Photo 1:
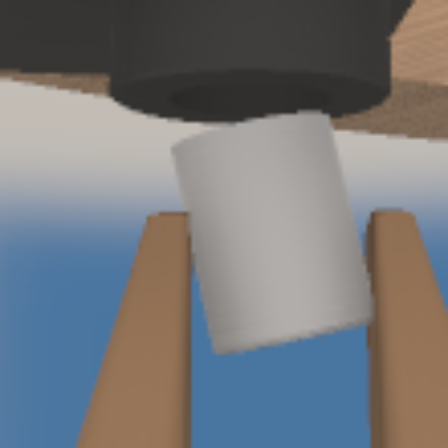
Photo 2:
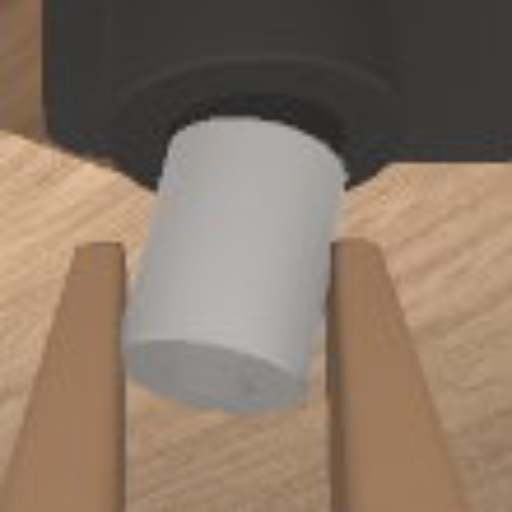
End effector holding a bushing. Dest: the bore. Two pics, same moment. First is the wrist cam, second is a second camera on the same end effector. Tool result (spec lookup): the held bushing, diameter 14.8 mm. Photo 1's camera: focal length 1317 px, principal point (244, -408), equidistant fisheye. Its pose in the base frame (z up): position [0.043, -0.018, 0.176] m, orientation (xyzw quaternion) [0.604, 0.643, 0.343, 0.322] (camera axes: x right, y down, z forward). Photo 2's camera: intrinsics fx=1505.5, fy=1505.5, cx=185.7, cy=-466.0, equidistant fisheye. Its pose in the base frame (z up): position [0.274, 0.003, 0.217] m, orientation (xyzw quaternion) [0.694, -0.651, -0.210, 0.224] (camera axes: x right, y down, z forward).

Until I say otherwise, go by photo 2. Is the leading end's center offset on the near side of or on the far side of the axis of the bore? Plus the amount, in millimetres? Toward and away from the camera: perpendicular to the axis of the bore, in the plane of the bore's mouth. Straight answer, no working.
Near side, 1.0 mm
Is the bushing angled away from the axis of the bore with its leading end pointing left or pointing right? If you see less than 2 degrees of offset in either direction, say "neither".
Right
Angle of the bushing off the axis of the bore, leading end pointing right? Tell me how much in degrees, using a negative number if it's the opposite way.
12
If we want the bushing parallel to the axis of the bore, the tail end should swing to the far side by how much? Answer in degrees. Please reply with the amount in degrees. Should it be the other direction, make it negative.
1
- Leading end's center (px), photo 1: (250, 134)
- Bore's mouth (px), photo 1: (250, 100)
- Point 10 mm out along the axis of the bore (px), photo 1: (250, 206)
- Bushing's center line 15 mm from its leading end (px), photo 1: (285, 290)
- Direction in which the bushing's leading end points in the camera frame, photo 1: [-0.21, -0.81, 0.54]
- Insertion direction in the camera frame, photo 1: [0.00, -0.83, 0.56]
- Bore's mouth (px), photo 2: (255, 141)
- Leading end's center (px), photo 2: (257, 166)
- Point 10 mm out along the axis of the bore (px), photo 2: (259, 245)
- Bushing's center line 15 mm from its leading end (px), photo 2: (221, 326)
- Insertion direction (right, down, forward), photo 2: [0.00, -0.58, 0.81]
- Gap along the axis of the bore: 3.1 mm
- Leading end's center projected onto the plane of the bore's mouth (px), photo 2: (255, 135)
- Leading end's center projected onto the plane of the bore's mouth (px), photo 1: (250, 102)
